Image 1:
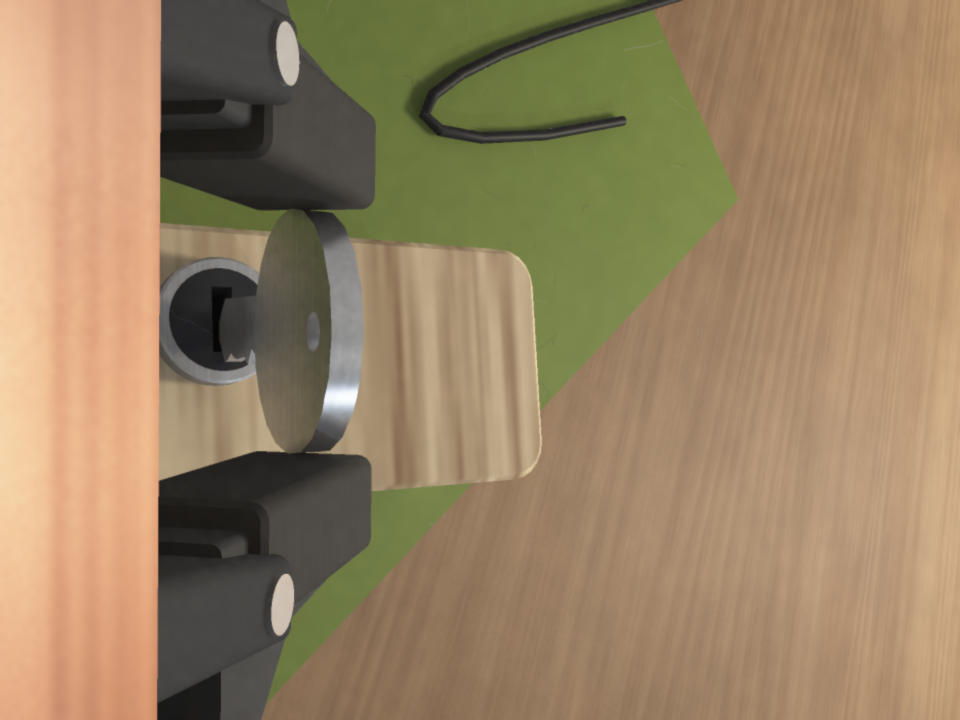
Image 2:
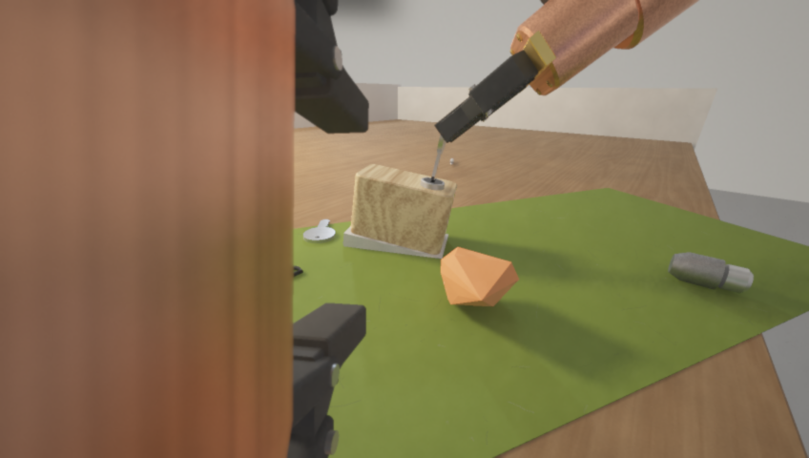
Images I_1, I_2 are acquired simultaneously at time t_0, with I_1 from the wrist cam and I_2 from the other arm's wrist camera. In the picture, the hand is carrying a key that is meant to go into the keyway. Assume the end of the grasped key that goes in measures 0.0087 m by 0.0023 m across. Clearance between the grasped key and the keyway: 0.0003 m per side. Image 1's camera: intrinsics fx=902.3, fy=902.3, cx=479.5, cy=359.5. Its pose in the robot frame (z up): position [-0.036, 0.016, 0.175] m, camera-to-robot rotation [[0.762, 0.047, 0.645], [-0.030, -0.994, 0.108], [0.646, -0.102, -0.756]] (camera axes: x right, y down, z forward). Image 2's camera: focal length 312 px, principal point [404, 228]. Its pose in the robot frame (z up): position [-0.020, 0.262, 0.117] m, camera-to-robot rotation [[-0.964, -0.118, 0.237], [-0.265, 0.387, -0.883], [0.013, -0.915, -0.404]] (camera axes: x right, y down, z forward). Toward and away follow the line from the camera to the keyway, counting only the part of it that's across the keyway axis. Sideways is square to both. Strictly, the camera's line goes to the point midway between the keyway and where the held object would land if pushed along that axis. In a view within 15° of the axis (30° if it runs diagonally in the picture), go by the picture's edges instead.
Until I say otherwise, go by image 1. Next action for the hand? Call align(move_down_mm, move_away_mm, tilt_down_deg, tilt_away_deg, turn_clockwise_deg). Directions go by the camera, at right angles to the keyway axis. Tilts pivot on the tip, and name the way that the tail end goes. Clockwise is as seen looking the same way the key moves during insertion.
align(-1.7, 0.2, -6, 5, 0)
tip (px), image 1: [227, 330]
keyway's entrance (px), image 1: [222, 319]
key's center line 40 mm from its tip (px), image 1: [326, 332]
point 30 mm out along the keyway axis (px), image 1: [297, 282]
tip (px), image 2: [432, 179]
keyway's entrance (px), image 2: [433, 180]
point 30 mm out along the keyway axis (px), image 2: [441, 140]
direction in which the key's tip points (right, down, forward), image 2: [-0.22, 0.92, 0.31]
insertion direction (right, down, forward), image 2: [-0.16, 0.89, 0.43]
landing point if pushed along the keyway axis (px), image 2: [432, 180]
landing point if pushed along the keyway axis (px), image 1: [227, 330]

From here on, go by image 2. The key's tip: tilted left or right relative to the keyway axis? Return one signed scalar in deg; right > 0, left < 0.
-3

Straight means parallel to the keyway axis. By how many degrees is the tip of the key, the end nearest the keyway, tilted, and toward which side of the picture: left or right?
3° to the left
